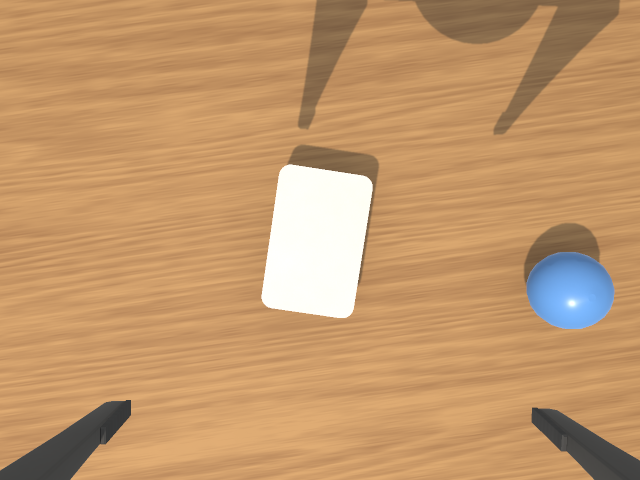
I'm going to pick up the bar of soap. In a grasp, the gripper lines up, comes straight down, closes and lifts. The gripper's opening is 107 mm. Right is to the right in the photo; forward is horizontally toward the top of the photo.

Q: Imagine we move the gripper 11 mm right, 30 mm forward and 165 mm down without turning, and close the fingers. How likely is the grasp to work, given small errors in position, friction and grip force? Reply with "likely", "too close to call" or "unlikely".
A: likely

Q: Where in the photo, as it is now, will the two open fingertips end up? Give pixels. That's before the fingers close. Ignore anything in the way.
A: (252, 243) and (424, 247)

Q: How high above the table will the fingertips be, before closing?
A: 7 mm

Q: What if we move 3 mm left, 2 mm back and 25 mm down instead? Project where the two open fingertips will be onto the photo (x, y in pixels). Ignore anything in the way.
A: (153, 380) and (485, 387)
